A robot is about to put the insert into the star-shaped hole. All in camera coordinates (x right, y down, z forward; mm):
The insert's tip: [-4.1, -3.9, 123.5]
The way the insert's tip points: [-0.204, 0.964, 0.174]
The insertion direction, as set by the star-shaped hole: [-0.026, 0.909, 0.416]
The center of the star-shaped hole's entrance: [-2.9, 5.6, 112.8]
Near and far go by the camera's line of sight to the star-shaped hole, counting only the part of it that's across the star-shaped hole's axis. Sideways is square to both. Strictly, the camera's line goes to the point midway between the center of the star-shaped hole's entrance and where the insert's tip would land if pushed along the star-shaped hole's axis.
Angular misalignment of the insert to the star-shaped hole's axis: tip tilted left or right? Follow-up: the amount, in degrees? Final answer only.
11° left
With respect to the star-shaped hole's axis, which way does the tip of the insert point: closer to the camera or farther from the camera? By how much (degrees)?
14° closer
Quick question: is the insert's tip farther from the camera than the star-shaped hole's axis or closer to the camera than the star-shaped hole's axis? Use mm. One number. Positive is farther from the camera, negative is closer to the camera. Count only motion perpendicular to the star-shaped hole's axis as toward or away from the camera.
13.7
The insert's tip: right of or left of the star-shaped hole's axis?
left
